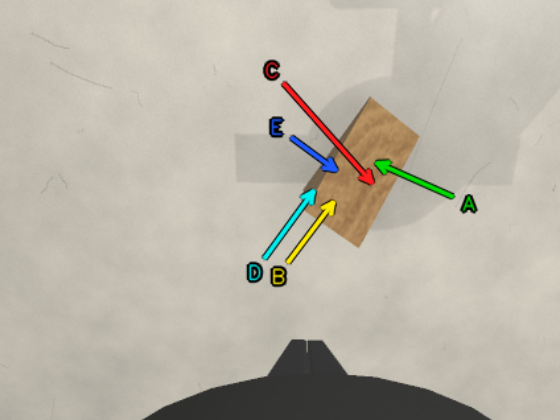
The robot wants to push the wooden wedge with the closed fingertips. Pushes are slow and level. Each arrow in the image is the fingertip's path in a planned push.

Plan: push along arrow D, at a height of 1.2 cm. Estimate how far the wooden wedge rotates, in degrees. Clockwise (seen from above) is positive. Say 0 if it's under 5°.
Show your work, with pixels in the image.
The push goes from (265, 257) to (313, 191).
In the image, it goes mostly up.
The center of mass is at (352, 181).
The push's line passes left of the center of mass.
Pushing up, left of the center of mass, turns it clockwise.
Answer: 15
